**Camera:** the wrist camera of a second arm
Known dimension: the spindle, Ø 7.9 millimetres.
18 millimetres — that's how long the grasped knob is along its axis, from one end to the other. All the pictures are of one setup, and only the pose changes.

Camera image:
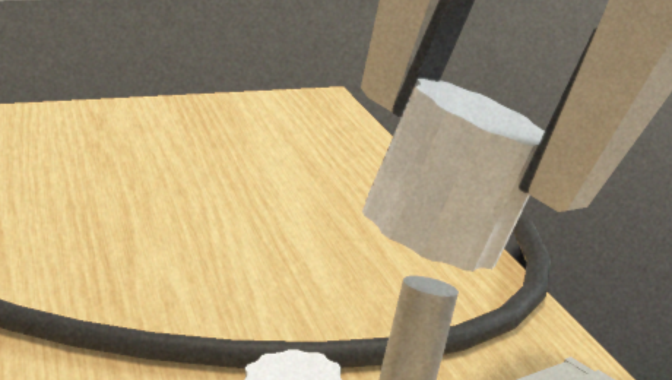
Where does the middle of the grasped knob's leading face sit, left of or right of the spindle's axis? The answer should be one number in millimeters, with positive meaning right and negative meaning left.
-2
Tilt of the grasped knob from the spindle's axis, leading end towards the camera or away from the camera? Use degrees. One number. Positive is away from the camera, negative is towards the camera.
5
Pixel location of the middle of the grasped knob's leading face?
(429, 233)
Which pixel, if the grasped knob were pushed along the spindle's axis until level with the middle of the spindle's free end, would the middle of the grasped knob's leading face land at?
(415, 289)

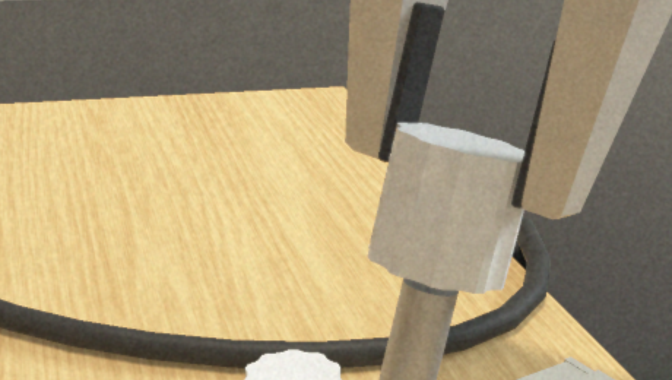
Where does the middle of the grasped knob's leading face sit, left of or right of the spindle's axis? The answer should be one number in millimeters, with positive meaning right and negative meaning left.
0
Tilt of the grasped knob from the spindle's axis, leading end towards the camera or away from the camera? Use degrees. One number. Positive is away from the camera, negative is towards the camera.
0
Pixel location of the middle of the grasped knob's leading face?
(435, 267)
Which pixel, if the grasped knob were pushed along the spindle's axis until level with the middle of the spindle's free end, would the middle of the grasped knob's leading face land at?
(430, 285)

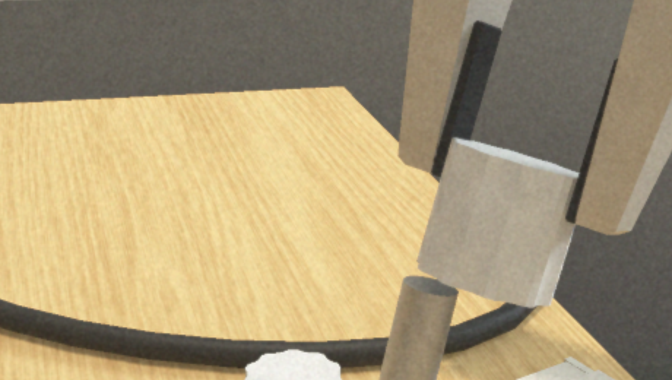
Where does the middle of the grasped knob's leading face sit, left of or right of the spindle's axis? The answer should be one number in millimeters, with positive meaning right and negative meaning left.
7
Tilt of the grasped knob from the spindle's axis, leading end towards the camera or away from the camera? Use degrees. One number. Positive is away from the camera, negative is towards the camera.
-5
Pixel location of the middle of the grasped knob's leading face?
(482, 283)
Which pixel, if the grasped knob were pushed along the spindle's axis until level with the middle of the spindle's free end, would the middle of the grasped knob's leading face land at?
(479, 295)

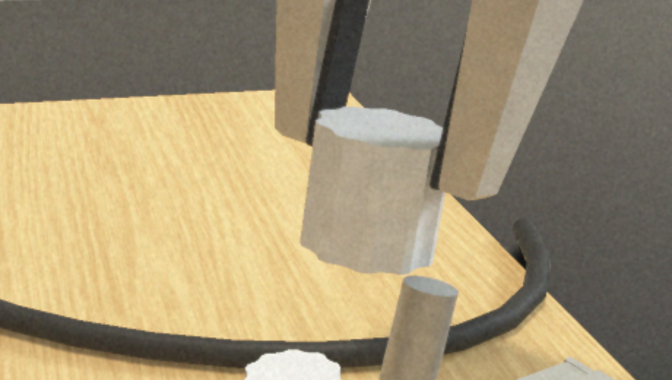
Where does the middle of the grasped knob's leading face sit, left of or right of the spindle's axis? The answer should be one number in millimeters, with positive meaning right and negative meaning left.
-10
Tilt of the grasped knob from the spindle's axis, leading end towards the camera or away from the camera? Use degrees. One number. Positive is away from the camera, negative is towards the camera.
7
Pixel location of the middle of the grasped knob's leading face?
(367, 247)
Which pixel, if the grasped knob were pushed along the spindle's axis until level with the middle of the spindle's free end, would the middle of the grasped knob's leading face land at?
(365, 256)

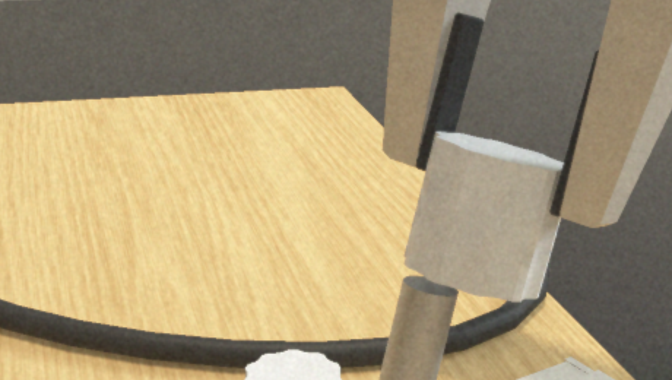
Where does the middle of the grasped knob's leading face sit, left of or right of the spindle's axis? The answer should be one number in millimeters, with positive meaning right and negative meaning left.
5
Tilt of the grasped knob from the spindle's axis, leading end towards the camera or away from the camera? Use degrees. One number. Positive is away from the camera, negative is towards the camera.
-2
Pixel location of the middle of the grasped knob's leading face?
(470, 276)
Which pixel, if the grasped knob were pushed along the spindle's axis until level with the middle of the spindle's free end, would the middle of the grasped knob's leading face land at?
(466, 292)

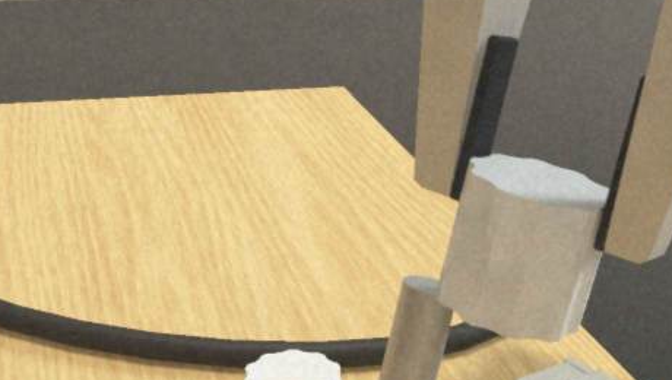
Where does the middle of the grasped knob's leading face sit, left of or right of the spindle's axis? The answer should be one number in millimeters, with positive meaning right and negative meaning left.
11
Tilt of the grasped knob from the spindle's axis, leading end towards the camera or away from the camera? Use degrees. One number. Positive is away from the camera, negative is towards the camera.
6
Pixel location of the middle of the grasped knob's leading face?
(507, 306)
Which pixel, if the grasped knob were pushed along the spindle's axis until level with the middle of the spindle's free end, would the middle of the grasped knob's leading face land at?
(505, 315)

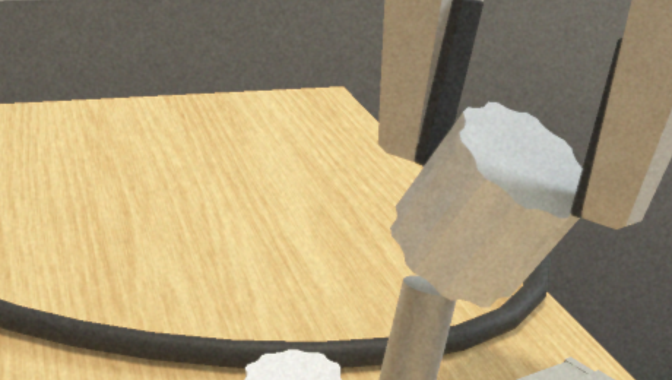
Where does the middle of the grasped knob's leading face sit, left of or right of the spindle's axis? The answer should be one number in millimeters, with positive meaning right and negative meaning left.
2
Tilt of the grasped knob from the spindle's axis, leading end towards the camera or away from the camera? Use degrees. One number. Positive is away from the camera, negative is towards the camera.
25
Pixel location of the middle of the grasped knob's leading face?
(454, 249)
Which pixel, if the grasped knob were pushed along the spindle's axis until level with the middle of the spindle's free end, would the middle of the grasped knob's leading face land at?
(442, 294)

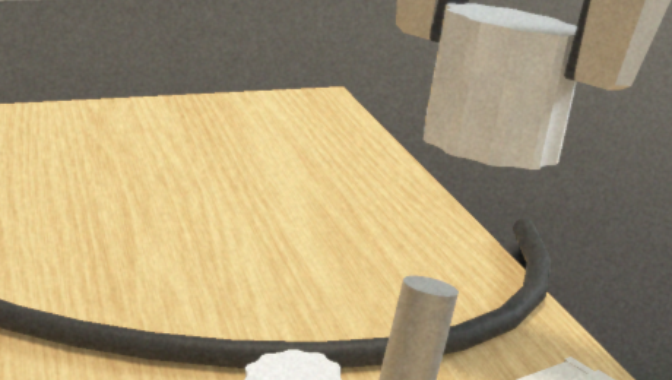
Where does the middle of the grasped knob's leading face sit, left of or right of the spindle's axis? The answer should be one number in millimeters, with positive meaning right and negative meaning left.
3
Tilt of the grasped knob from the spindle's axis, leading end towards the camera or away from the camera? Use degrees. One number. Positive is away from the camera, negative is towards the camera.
6
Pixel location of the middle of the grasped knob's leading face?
(490, 146)
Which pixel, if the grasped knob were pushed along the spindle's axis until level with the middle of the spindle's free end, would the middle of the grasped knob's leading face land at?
(456, 277)
